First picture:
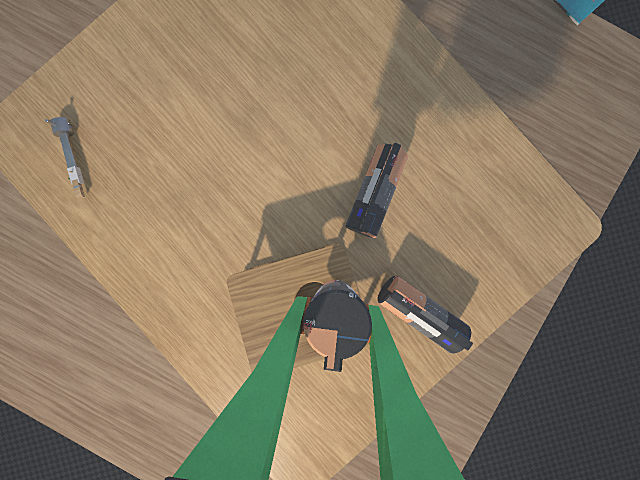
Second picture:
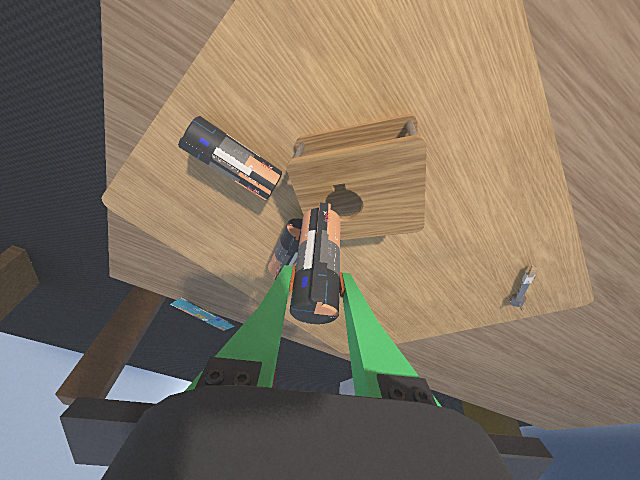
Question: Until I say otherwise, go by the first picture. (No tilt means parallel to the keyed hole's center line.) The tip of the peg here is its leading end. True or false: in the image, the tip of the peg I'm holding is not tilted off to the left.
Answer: True

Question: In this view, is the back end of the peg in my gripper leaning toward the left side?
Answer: Yes

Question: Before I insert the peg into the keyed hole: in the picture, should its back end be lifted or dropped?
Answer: Dropped

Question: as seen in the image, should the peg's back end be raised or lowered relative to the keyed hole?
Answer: it should be lowered.

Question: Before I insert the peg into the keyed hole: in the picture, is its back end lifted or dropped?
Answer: Lifted

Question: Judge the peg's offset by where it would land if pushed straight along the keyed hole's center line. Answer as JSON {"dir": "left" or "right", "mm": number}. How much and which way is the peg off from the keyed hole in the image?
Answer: {"dir": "right", "mm": 14.8}

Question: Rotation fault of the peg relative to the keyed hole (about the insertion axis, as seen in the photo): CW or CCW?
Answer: CW

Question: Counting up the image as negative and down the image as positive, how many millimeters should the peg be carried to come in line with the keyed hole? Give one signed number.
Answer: +4.0 mm

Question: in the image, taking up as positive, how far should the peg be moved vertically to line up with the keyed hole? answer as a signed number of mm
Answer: -4.0 mm
